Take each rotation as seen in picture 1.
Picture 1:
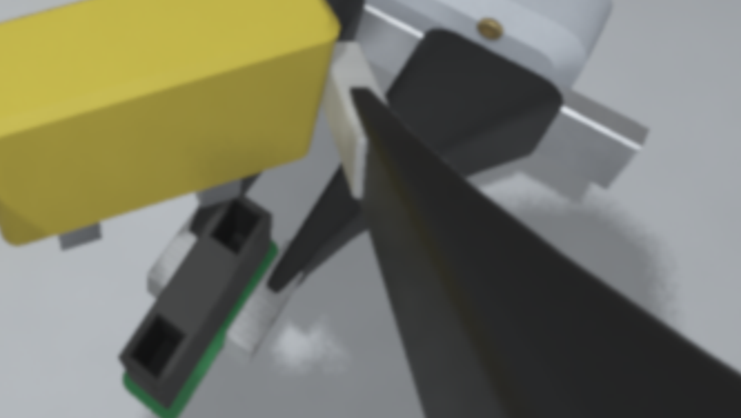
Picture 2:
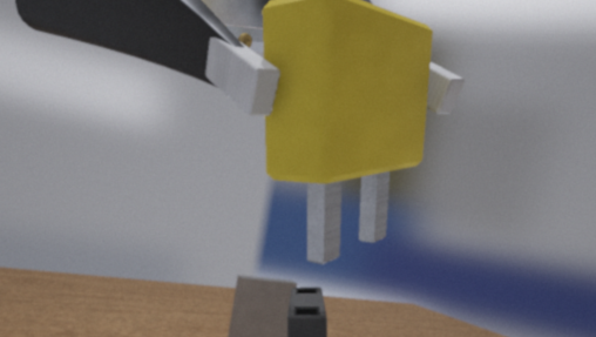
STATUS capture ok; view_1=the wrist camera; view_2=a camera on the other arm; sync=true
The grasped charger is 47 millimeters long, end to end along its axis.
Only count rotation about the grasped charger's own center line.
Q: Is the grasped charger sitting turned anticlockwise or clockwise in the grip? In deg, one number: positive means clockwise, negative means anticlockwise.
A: -18.3
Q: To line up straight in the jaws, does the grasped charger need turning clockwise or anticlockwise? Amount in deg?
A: Clockwise, 18.3 degrees
